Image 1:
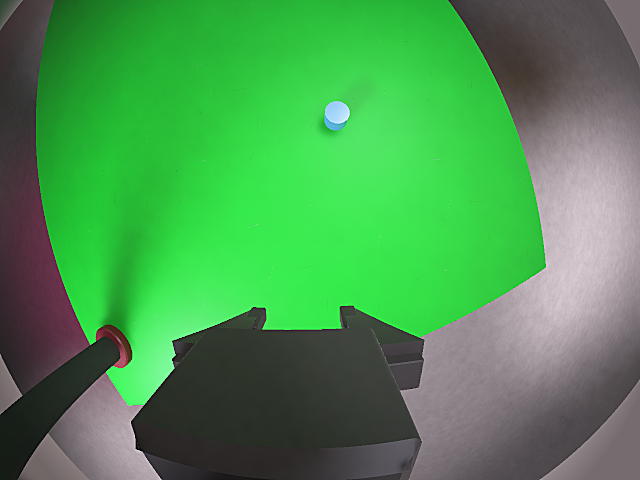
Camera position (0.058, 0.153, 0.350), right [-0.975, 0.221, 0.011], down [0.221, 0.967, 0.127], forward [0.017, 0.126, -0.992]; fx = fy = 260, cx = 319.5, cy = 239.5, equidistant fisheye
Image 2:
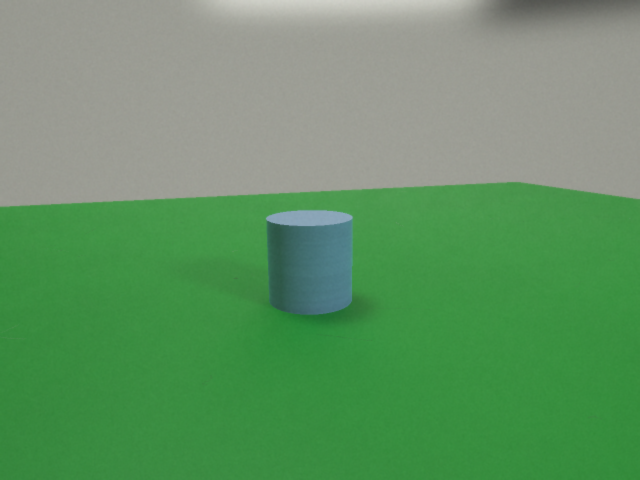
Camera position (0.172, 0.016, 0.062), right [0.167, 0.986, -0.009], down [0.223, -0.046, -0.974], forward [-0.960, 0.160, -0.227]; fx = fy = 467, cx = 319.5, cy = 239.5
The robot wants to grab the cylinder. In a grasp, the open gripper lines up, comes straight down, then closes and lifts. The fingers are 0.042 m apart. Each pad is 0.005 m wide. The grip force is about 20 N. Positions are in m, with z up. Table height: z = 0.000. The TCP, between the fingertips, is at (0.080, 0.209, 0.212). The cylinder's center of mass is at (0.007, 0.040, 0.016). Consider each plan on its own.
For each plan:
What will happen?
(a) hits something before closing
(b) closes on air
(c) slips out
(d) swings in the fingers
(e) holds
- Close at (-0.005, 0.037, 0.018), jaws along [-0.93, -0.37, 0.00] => a
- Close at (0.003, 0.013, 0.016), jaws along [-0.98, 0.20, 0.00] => b
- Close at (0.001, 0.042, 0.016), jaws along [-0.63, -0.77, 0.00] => e
